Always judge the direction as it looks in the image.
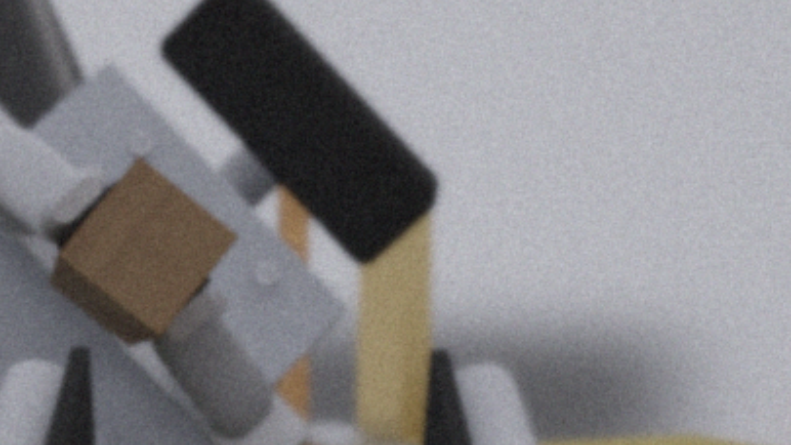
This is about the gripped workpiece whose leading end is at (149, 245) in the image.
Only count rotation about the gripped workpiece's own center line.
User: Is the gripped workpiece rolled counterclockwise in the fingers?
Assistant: Yes

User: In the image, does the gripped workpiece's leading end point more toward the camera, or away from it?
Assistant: Toward

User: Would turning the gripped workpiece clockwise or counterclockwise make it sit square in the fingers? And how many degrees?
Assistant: Clockwise, 8°
